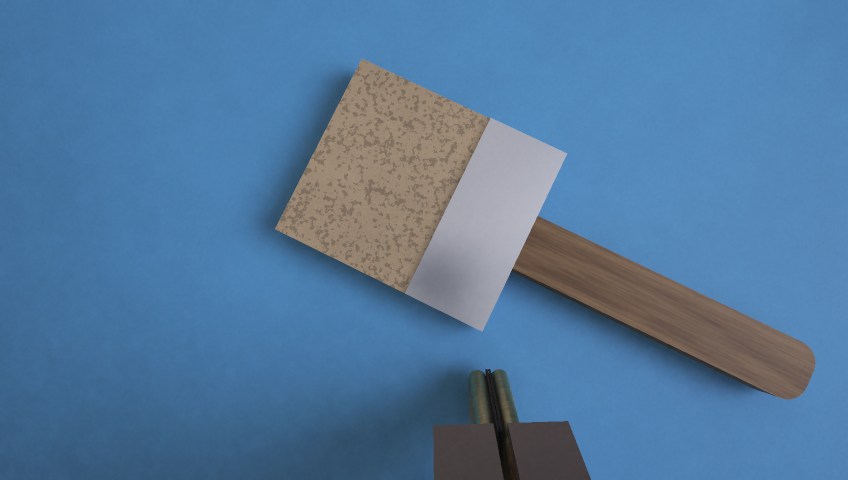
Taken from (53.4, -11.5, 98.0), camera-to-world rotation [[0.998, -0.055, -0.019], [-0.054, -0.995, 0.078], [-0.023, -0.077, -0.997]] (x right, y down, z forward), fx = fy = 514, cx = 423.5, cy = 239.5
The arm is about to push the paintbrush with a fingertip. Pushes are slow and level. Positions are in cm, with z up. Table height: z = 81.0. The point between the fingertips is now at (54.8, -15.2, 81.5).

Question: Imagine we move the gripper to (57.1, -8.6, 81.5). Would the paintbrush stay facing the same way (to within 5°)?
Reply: No.

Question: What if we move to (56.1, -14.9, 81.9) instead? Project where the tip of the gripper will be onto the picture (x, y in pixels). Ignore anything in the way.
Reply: (529, 384)

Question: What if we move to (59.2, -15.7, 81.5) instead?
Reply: (629, 403)

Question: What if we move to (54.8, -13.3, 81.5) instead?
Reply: (484, 333)
